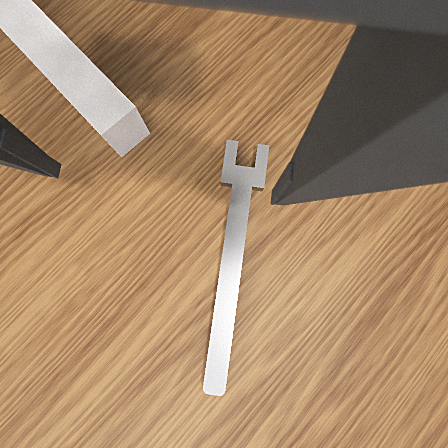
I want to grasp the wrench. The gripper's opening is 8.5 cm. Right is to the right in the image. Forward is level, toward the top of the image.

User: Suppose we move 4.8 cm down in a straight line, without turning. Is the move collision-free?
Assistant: Yes.
